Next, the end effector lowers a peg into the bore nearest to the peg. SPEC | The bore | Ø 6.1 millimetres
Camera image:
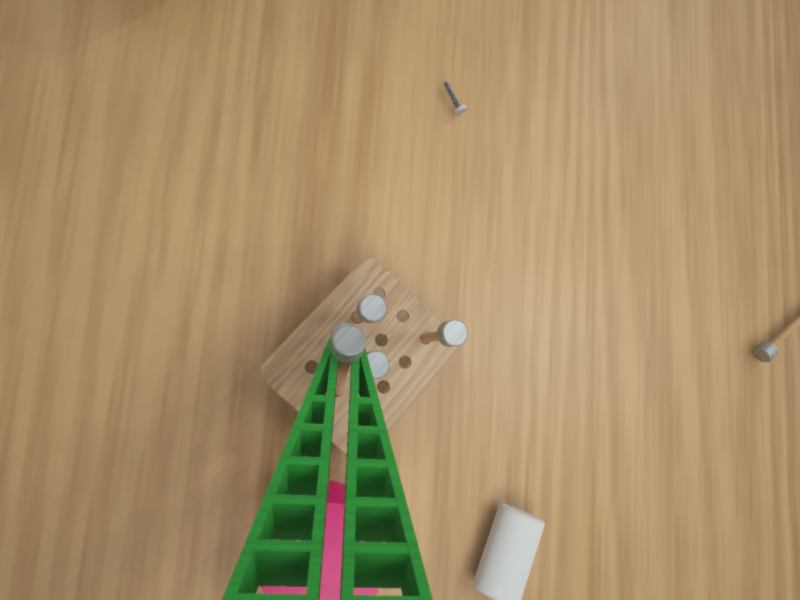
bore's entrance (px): (336, 389)
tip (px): (338, 390)
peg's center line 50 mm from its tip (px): (346, 350)
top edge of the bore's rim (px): (336, 383)
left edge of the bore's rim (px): (329, 390)
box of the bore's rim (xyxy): [329, 383, 343, 396]
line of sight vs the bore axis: 7°

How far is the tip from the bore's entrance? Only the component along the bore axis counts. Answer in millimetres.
Unclear when looking along the axis: about 0 to 20 mm. A side view would settle it.
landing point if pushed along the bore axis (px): (336, 389)

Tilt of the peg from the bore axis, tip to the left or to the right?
right

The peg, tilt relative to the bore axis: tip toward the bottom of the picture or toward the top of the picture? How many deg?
down, 18°

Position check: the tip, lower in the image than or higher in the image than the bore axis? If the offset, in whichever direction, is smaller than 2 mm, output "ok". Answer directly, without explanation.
ok
